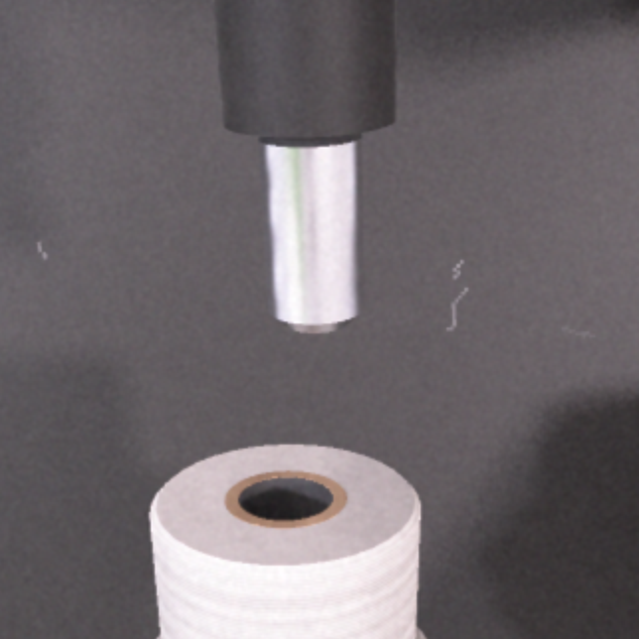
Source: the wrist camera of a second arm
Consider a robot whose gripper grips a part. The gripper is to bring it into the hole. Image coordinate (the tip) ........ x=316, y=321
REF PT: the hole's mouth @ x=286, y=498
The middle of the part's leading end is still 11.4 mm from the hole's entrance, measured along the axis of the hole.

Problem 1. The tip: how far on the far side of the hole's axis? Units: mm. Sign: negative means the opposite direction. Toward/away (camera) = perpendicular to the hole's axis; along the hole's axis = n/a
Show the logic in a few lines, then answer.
Tip at x=316, y=321, hole at x=286, y=498
Gap along the axis ≈ 11.4 mm
Pushed straight in, it lands at x=318, y=497
Its miss has a component of 0.7 px farther from the camera
Scale that way ≈ 7.49 px/mm
Offset = 0.7 / 7.49 = 0.1 mm
So: 0.1
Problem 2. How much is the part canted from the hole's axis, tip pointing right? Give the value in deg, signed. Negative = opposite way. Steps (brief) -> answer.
Tip at x=316, y=321
10 mm back along its center line: x=310, y=140
If it were straight, that would be at x=315, y=139
The difference has a component of 5.2 px left
At about 18.95 px/mm, that's 5.2 / 18.95 = 0.3 mm
Its rear end leans asin(0.3 / 10) = 2° that way, so its tip points right
So: 2
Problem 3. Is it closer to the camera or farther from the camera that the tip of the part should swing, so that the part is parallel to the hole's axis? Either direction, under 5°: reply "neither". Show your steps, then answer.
Tip at x=316, y=321
10 mm back along its center line: x=310, y=140
If it were straight, that would be at x=315, y=139
The difference has a component of 1.1 px closer to the camera
At about 3.0 px/mm, that's 1.1 / 3.0 = 0.4 mm
Its rear end leans asin(0.4 / 10) = 2° that way, so its tip points farther from the camera
So: neither
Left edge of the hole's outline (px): x=238, y=499
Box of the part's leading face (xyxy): [283, 309, 350, 333]
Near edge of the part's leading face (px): x=317, y=333
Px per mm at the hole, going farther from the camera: 7.5
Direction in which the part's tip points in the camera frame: [0.03, 0.87, 0.49]
